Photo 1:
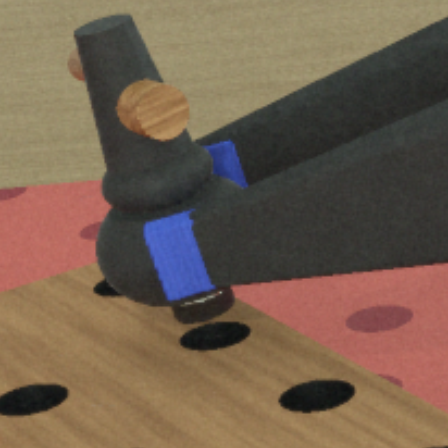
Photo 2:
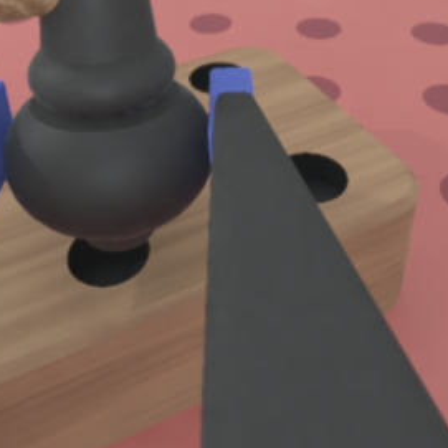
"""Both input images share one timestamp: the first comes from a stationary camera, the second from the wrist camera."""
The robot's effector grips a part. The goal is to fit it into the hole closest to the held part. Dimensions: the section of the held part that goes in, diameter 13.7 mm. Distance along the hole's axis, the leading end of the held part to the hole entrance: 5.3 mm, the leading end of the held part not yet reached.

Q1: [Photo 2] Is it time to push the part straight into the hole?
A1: No. Tilt the part's top 3° to the left and 8° toward the viewer, pivoting on its tip. Move the part 2.8 mm to the left. Then push it straight in.
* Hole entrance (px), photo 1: (215, 335)
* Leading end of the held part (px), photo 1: (205, 309)
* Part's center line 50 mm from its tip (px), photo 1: (128, 96)
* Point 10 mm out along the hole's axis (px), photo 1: (207, 293)
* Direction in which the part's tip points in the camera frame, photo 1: [0.23, 0.87, 0.44]
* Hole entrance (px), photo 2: (108, 252)
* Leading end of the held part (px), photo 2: (119, 227)
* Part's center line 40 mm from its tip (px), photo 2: (97, 21)
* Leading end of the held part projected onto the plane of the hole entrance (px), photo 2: (123, 247)
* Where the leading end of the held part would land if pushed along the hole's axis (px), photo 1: (210, 332)
